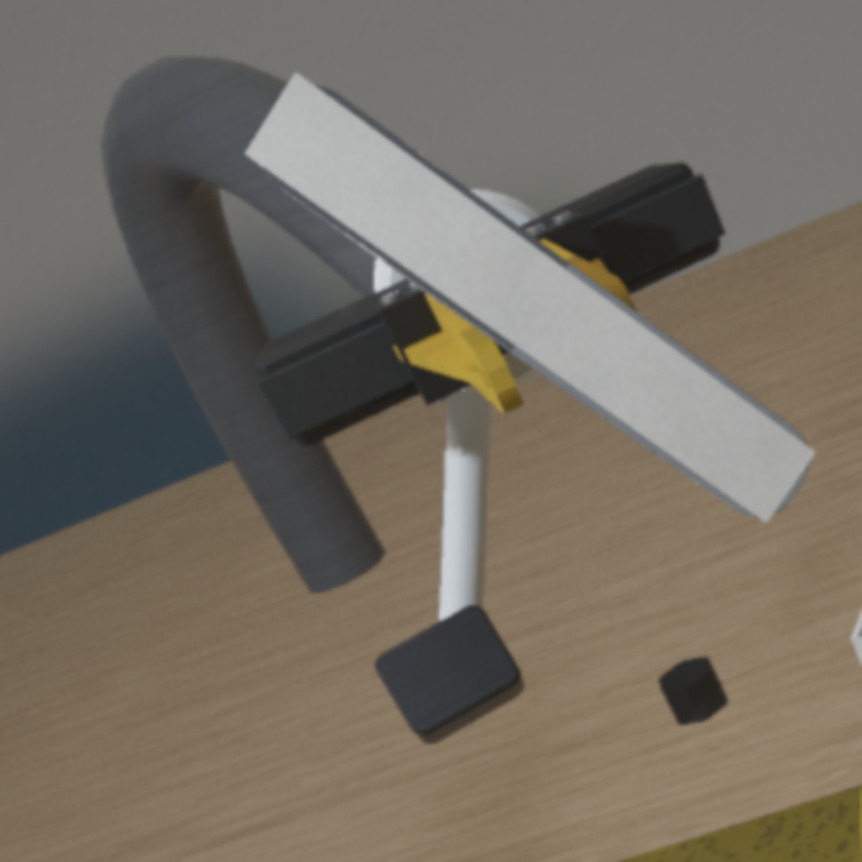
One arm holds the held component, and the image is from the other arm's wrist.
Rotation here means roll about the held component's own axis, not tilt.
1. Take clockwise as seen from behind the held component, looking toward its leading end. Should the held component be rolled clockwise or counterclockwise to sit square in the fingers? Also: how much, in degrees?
Counterclockwise, 30°
